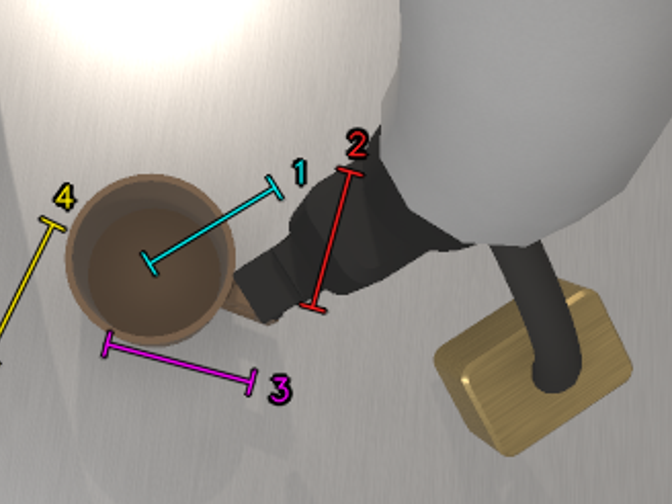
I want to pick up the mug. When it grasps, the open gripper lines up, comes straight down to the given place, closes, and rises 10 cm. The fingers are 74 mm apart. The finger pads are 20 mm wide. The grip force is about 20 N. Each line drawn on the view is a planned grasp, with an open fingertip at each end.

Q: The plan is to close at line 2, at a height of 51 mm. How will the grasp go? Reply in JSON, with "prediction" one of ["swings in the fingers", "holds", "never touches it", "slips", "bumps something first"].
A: {"prediction": "never touches it"}
